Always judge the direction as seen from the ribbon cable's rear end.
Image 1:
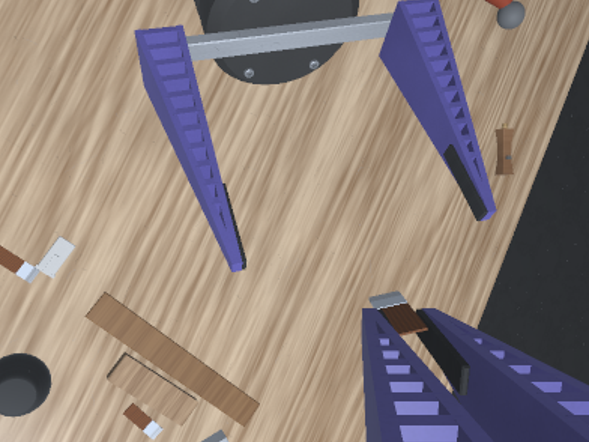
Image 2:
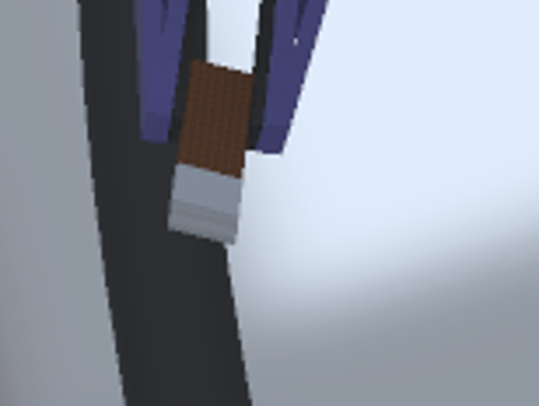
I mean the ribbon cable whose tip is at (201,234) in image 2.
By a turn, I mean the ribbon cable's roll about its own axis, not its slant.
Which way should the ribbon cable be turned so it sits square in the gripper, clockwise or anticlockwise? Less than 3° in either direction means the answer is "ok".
clockwise
